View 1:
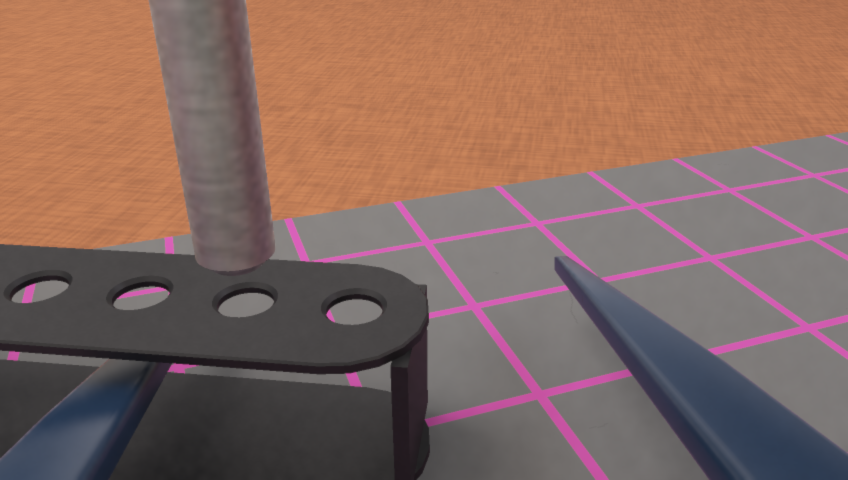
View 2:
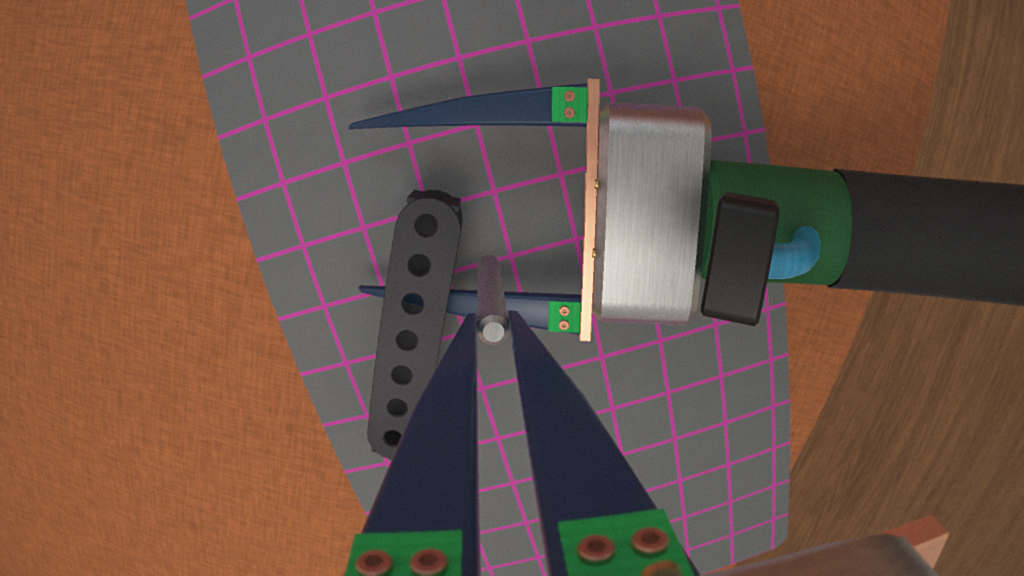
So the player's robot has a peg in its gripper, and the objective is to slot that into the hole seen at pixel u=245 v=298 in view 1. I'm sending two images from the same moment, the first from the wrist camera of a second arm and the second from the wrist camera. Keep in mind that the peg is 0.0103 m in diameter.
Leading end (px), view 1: x=237, y=262
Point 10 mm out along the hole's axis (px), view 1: x=238, y=253
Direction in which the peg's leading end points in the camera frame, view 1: [0.01, 0.88, 0.47]
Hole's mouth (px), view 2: x=419, y=265
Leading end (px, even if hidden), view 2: x=488, y=264
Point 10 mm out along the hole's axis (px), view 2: x=417, y=270
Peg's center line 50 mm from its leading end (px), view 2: x=491, y=298
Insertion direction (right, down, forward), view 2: [-0.08, -0.30, 0.95]
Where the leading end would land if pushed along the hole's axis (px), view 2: x=487, y=250
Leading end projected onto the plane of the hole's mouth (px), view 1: x=261, y=424
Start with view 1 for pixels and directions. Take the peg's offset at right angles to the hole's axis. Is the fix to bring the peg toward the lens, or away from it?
Away from the lens, 36.2 mm.
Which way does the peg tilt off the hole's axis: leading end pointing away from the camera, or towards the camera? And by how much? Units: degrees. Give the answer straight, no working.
0.0 degrees
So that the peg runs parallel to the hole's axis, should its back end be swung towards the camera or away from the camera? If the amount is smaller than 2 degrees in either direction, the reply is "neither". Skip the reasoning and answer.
neither
